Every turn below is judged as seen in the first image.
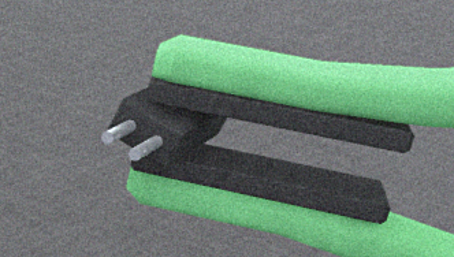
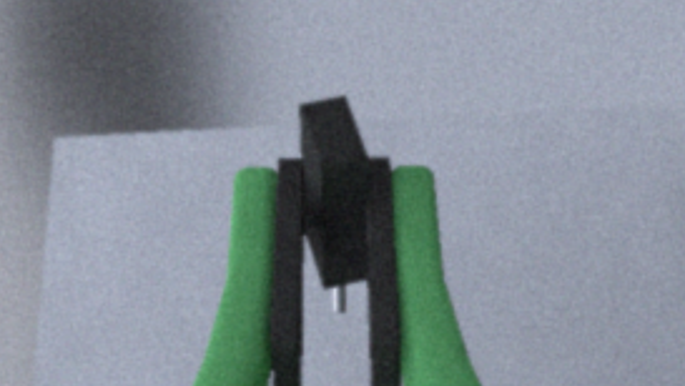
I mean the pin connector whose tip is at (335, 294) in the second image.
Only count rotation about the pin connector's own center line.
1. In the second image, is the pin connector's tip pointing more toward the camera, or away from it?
Away
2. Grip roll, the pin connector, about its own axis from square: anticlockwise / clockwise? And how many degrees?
14° clockwise
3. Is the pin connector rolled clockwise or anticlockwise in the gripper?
Clockwise
